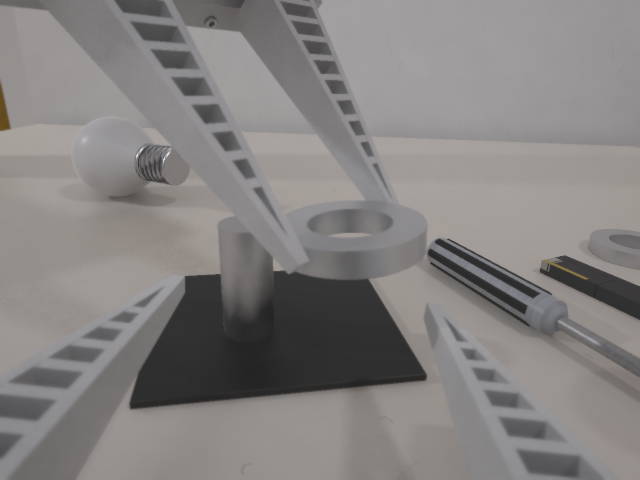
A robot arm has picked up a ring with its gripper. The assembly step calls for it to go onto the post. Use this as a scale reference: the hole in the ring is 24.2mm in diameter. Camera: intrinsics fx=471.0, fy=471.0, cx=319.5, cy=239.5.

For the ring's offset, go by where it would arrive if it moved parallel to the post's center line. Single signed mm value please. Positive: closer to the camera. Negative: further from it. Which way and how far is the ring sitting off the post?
29.7
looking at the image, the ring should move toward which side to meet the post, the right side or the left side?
the left side
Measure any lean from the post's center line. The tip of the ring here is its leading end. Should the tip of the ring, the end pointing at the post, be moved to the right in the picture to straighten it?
No
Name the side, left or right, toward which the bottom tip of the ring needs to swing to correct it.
left
